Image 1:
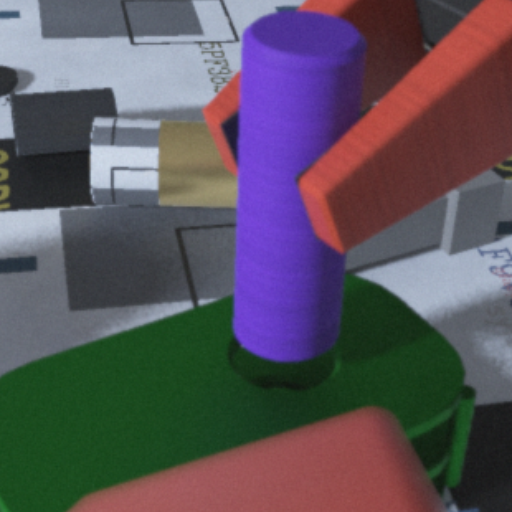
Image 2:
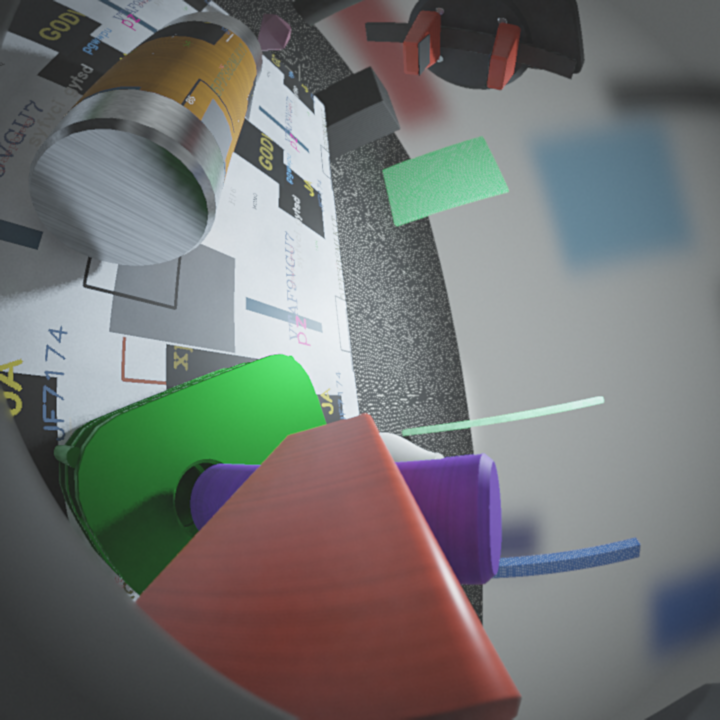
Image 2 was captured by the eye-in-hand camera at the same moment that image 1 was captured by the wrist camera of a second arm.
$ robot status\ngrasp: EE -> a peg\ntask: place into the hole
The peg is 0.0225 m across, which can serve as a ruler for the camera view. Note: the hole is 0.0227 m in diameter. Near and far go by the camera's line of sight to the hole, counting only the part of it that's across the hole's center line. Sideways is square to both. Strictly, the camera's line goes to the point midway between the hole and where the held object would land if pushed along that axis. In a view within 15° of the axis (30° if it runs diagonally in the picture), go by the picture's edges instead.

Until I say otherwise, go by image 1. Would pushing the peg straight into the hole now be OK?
Yes. It's lined up and straight, so slide it straight in.
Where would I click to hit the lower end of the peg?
(286,332)
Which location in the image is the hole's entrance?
(284,353)
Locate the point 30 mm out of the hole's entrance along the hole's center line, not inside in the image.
(292,239)
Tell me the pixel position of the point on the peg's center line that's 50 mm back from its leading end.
(299,126)
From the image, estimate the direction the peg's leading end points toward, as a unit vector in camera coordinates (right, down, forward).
[-0.10, 0.81, 0.58]
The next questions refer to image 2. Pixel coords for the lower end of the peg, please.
(221,503)
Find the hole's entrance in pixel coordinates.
(210,501)
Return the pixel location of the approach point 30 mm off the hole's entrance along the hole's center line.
(285,513)
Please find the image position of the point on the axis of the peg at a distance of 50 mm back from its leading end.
(391,521)
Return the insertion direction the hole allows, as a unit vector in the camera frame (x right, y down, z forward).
[-0.87, 0.19, 0.45]
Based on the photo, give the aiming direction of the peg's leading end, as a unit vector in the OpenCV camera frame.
[-0.87, 0.19, 0.45]
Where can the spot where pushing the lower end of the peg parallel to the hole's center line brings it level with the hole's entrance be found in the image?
(210,501)
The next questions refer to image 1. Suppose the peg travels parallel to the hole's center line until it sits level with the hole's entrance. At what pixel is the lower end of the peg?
(285,353)
